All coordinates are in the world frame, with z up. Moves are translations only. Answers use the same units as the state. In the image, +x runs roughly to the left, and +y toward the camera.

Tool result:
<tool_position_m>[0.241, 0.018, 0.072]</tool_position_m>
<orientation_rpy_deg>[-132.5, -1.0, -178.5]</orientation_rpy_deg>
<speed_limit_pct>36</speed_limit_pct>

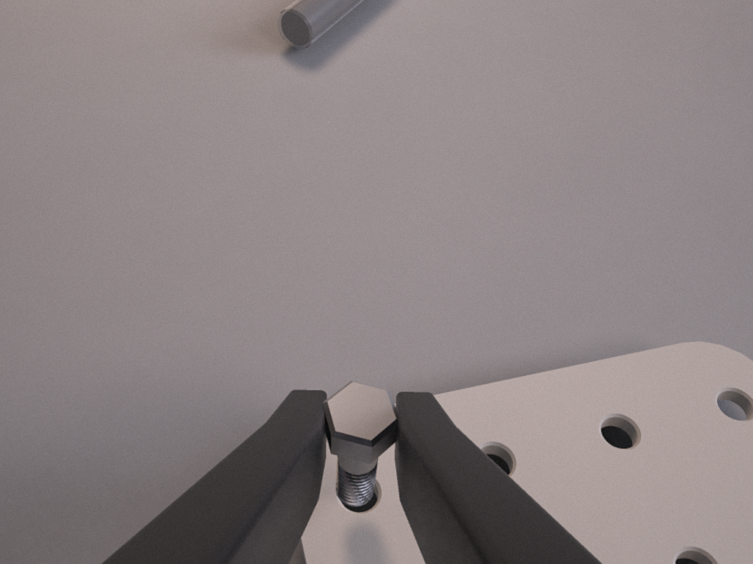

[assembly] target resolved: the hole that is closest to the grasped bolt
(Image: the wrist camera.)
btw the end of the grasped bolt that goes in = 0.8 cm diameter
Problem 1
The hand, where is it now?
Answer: [0.241, 0.018, 0.072]
